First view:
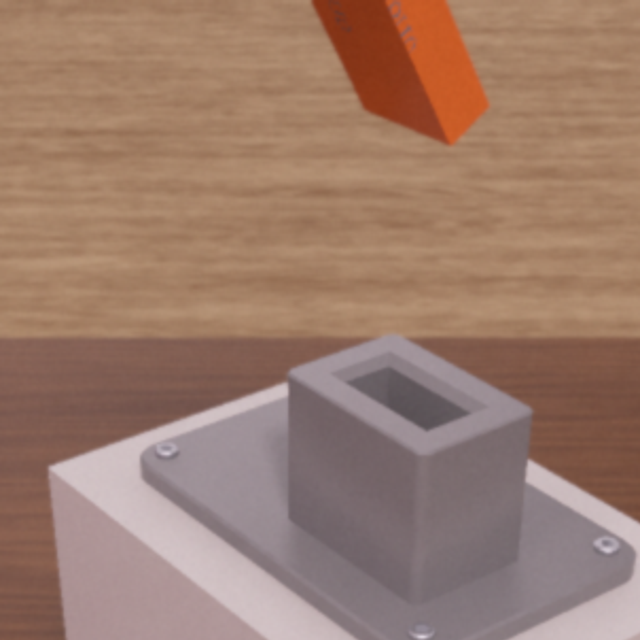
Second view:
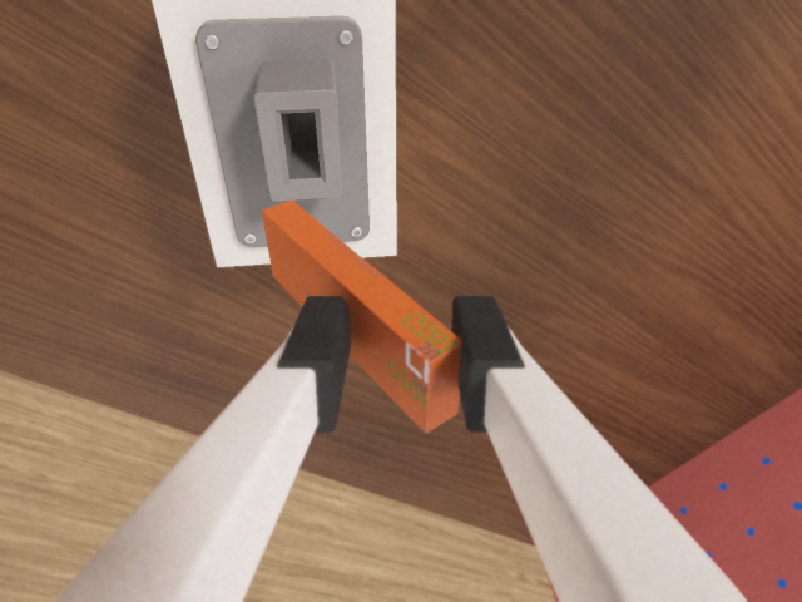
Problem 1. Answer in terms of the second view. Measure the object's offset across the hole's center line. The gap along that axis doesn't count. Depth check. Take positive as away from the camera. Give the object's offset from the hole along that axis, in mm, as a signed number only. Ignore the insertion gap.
+5.2

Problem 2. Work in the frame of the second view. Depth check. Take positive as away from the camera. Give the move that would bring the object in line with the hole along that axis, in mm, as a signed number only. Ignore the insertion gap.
-5.2

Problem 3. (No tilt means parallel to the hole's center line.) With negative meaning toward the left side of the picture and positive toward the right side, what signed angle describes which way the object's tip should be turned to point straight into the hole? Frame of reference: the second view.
+30°

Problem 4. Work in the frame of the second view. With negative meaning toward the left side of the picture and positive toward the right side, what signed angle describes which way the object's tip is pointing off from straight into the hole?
-30°

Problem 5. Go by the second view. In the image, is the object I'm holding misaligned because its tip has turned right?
No

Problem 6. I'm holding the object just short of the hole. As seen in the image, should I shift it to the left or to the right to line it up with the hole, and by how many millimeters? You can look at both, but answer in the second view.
To the right, 4.3 mm
